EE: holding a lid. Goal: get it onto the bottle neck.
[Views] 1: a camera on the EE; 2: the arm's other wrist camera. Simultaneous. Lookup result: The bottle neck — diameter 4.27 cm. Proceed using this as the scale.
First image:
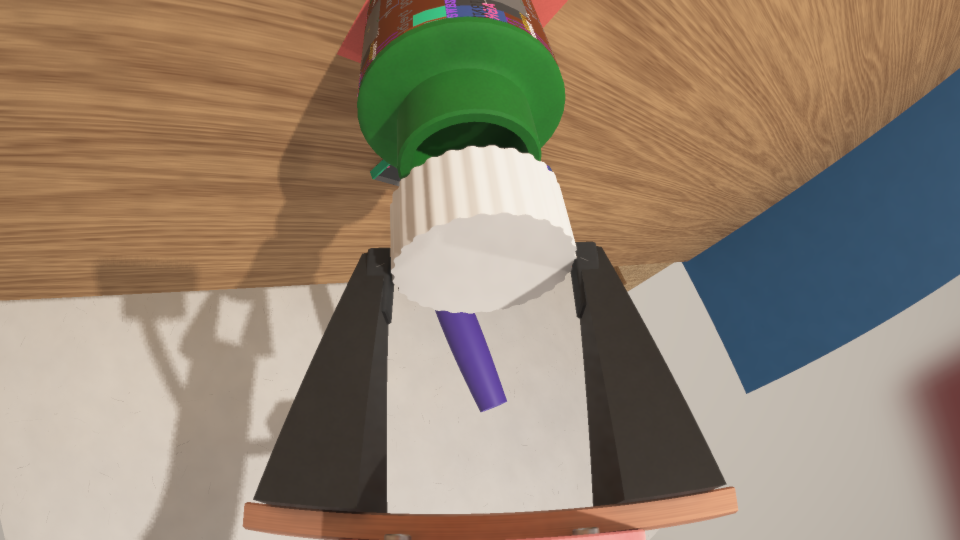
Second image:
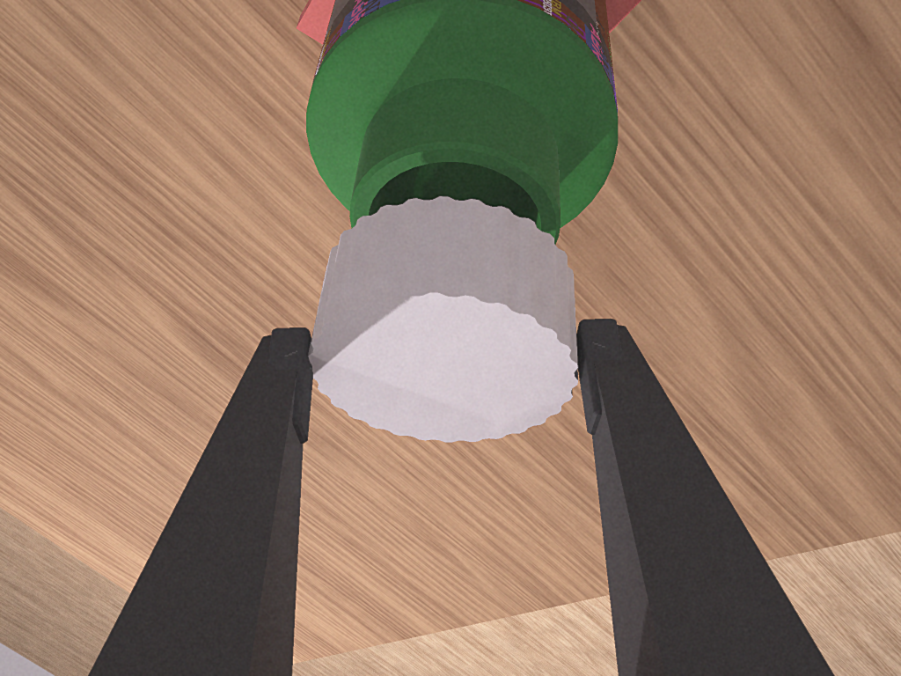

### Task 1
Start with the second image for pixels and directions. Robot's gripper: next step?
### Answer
It's lined up and straight, so push it straight on.
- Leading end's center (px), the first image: (476, 207)
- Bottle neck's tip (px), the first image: (470, 166)
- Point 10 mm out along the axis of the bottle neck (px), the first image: (474, 192)
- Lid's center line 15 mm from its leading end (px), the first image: (482, 252)
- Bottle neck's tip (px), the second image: (454, 229)
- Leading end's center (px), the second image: (449, 288)
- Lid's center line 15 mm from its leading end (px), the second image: (444, 353)
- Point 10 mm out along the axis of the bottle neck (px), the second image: (451, 266)
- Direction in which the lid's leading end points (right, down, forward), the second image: [0.06, -0.82, 0.57]
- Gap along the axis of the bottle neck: 15.4 mm
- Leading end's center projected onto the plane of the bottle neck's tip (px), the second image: (454, 229)
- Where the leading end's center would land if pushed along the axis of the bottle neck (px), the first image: (470, 166)
